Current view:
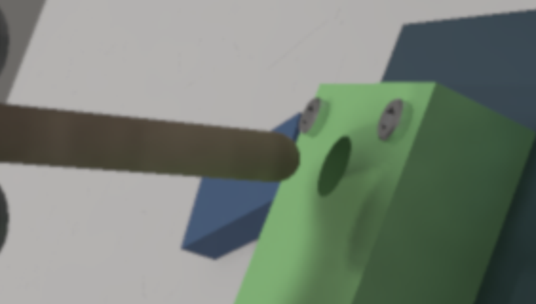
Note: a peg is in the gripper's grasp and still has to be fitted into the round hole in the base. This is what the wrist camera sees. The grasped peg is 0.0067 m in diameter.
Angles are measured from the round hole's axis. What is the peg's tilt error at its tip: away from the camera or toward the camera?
The tip is off by 6° away from the camera.
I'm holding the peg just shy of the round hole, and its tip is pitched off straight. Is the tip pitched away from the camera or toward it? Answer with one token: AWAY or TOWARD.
AWAY
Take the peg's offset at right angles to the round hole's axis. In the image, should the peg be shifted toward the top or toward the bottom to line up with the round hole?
Toward the top
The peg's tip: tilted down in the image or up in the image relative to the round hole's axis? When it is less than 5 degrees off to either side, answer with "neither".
up
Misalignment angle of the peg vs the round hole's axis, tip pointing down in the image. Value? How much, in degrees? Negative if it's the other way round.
-17
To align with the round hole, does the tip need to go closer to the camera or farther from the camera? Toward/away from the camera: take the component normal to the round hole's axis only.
closer
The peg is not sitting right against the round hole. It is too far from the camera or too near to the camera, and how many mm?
Too far from the camera, by 3.8 mm.
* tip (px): [298, 159]
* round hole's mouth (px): [334, 166]
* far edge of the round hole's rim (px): [323, 161]
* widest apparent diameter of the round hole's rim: 66 px
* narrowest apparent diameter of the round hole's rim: 24 px
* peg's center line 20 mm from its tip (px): [133, 144]
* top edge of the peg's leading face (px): [299, 147]
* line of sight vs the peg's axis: 68 degrees
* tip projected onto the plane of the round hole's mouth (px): [321, 168]
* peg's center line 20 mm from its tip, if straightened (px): [141, 95]
